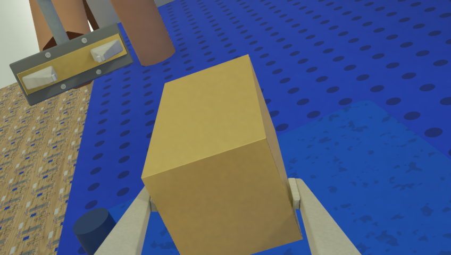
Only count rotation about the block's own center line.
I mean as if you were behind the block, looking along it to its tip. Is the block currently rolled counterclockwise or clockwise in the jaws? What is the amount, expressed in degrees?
19° counterclockwise

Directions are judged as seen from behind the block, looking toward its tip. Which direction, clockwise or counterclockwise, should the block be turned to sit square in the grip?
clockwise

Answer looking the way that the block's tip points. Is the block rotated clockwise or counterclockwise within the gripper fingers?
counterclockwise

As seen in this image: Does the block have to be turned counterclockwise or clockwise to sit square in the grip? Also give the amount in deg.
19° clockwise
